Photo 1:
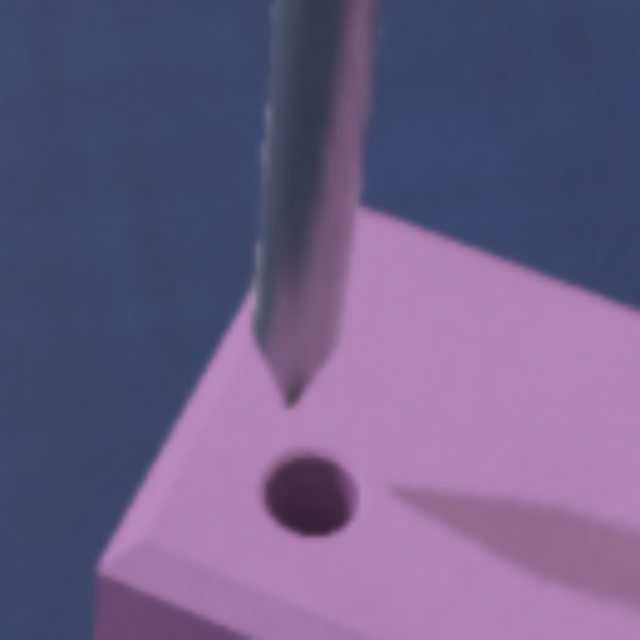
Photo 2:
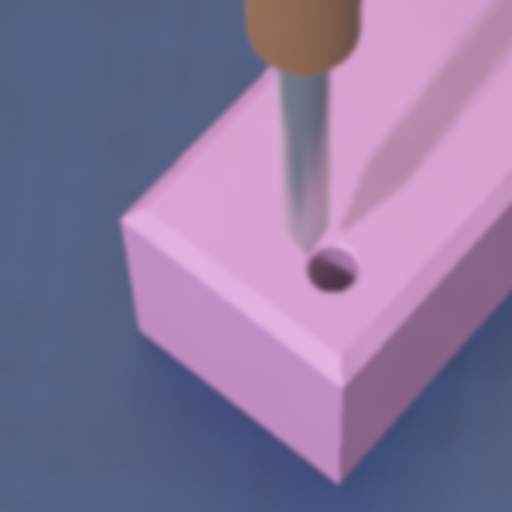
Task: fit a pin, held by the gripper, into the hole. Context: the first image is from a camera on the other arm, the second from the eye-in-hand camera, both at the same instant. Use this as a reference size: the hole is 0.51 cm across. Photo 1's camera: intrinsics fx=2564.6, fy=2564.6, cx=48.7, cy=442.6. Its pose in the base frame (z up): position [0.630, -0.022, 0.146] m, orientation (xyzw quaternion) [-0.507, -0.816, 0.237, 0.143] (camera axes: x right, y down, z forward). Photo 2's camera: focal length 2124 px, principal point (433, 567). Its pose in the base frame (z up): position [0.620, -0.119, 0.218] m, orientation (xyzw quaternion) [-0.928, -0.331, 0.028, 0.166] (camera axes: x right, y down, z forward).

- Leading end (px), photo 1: (289, 403)
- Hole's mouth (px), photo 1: (313, 492)
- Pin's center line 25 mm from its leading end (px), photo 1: (320, 95)
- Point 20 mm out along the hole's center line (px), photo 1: (347, 274)
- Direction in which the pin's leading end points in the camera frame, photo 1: [0.03, 0.53, 0.85]
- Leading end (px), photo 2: (306, 252)
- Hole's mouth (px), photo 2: (333, 268)
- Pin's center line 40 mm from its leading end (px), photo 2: (304, 25)
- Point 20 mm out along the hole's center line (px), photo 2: (336, 167)
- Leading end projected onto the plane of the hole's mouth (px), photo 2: (306, 276)
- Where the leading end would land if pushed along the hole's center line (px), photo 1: (282, 454)

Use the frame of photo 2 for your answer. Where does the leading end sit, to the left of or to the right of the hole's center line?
Left

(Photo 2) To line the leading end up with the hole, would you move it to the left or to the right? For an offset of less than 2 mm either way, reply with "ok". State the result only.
Right

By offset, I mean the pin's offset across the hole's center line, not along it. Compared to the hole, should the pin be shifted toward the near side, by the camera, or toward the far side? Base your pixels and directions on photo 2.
Toward the far side, 1 mm.

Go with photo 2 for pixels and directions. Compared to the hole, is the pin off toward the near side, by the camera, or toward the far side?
Toward the near side, 1 mm.

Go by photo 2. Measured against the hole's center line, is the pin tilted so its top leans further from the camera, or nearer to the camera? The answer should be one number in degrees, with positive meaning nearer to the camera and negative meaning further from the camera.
+1.0
